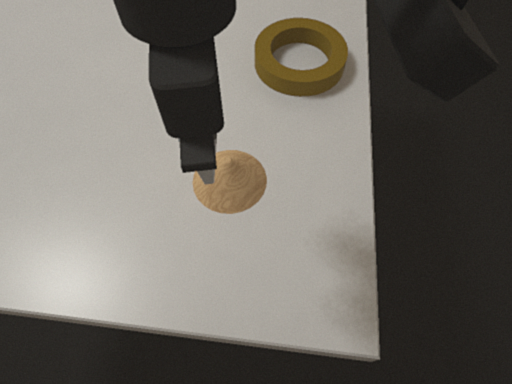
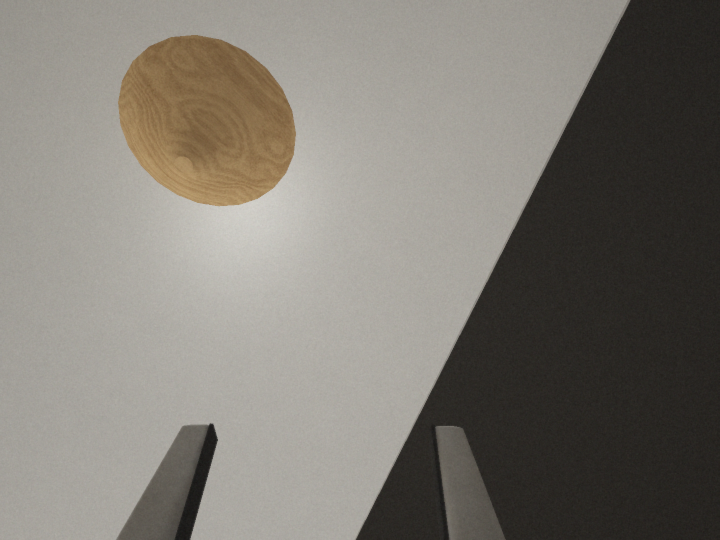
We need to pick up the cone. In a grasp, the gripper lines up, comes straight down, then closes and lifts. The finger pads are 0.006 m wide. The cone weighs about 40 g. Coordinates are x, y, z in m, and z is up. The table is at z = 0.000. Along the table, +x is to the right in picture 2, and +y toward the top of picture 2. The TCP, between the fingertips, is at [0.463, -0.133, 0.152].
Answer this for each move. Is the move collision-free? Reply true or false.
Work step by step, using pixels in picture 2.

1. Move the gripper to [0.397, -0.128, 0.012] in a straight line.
Path of the gripper's tip: [322, 432] to [194, 151]
Height above the table: 0.152 m to 0.012 m
After 0.149 m, a finger hits the cone at [251, 151].
Answer: false
